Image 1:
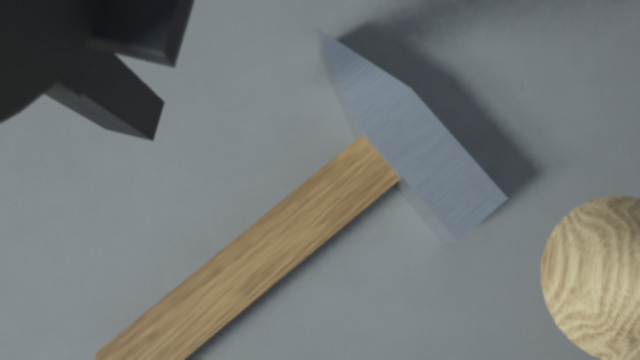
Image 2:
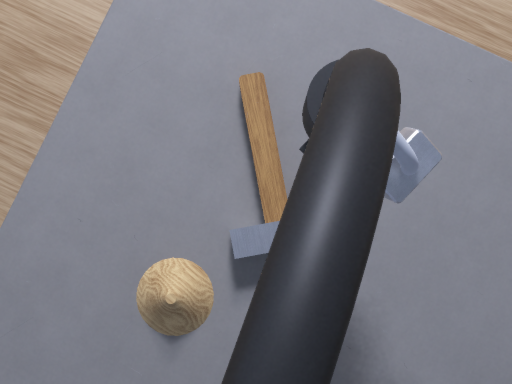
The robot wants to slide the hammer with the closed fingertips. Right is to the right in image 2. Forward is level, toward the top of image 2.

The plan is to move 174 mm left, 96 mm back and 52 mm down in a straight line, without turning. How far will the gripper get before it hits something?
All the way
